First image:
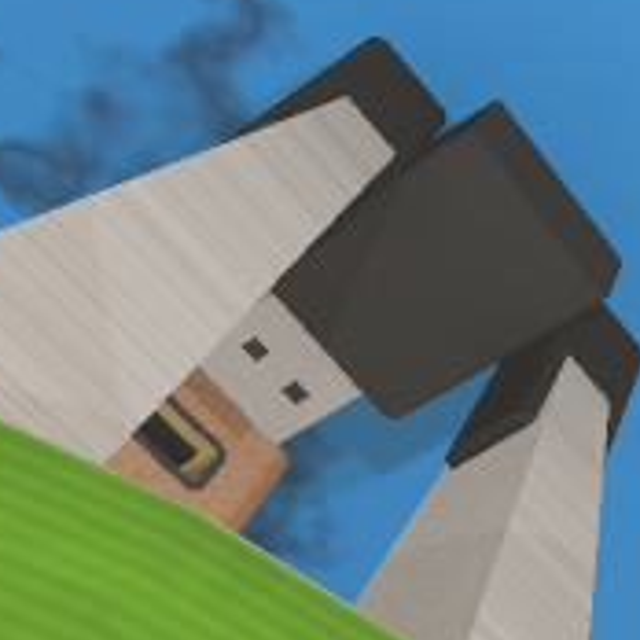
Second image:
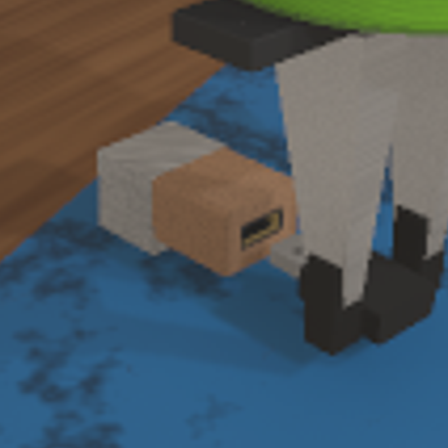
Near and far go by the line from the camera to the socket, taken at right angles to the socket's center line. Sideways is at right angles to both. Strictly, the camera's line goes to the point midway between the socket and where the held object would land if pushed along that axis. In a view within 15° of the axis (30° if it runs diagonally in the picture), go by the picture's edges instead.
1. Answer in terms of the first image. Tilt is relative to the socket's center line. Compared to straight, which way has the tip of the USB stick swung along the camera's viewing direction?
Toward the camera
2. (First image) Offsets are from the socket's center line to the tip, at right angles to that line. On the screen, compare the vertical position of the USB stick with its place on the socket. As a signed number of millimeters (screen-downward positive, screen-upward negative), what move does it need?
-1.3 mm
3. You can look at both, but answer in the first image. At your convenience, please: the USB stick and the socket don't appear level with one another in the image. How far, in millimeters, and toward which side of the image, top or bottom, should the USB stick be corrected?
Toward the top, 1.3 mm
